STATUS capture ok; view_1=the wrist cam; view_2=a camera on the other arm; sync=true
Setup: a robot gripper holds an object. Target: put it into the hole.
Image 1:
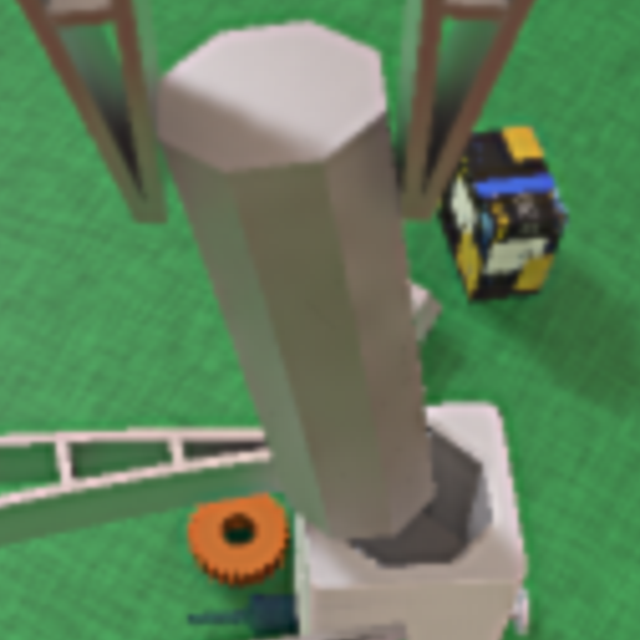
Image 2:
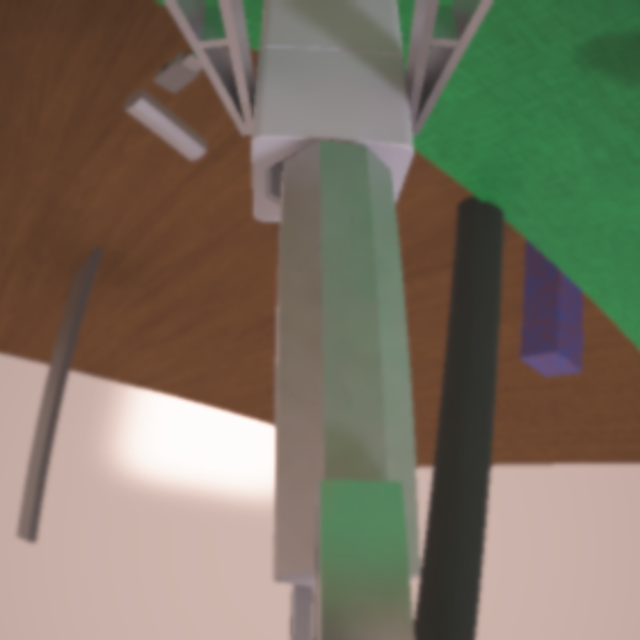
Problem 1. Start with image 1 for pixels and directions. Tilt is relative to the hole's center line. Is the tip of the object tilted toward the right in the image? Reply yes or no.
yes
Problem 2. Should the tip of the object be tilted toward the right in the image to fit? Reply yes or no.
no
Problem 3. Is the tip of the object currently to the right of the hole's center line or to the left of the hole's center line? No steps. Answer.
left
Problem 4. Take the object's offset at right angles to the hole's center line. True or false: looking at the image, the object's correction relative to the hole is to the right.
True
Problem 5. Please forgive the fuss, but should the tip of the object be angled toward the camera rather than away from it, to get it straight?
Yes
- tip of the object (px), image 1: x=359, y=476
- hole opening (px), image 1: x=408, y=491
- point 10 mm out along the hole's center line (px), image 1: x=414, y=457
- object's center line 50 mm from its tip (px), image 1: x=312, y=267
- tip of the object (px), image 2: x=335, y=179
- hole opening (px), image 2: x=327, y=185
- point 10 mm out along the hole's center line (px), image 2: x=327, y=222
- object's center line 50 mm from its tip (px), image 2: x=341, y=400
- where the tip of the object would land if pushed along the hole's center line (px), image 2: x=334, y=165
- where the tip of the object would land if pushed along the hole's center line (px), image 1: x=358, y=488
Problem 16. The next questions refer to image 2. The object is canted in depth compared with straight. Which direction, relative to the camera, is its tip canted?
Away from the camera
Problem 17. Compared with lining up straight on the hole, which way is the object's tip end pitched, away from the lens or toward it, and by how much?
Away from the lens, 8°
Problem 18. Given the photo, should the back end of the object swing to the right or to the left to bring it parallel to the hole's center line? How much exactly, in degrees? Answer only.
left, 1°
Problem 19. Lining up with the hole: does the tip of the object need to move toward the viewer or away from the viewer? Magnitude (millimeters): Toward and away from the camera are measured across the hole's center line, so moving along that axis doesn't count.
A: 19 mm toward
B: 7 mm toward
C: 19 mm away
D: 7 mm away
D
